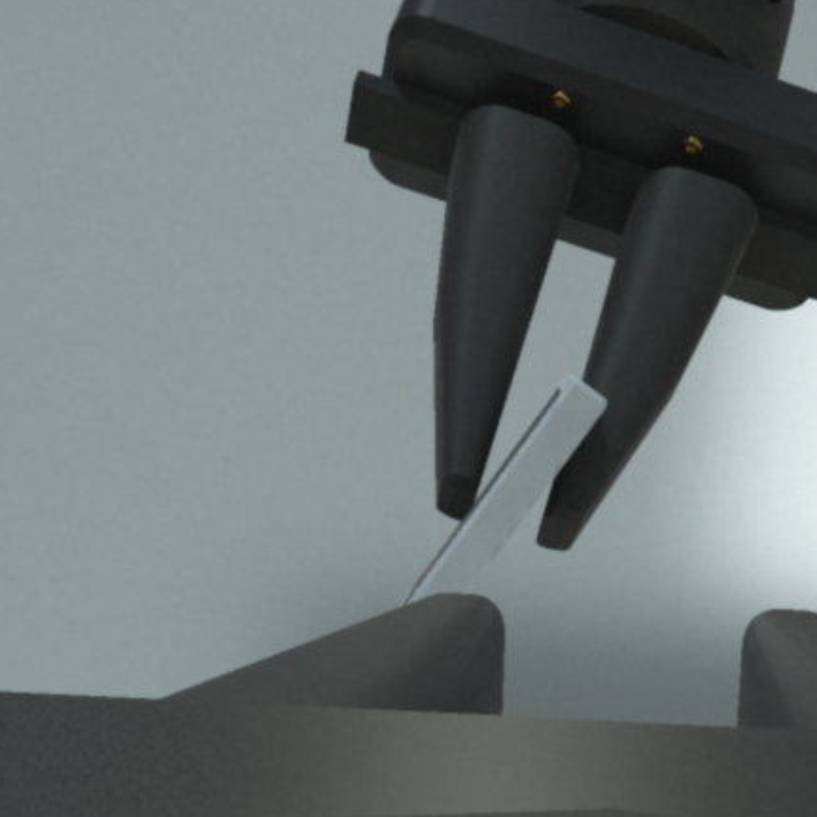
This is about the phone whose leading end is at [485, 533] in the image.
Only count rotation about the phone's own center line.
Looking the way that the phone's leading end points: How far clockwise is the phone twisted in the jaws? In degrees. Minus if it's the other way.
-19

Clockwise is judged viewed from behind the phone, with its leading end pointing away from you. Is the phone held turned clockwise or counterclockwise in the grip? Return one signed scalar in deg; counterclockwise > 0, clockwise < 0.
19
